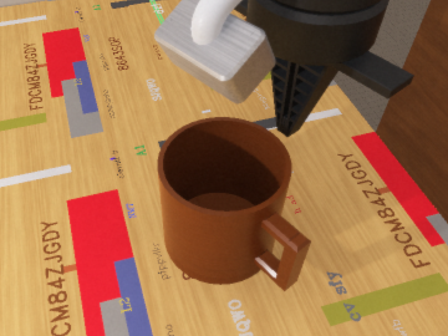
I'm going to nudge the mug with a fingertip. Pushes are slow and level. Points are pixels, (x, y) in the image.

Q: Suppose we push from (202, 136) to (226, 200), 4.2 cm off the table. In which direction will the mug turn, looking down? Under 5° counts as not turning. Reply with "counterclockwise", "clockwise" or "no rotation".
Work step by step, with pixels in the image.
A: In the image, it goes mostly down.
The center of mass is at (226, 213). Projected to the push's height, it's at (227, 206).
The push's line passes through the center of mass.
Pushing down, through the center of mass, slides it with almost no turn.
Answer: no rotation
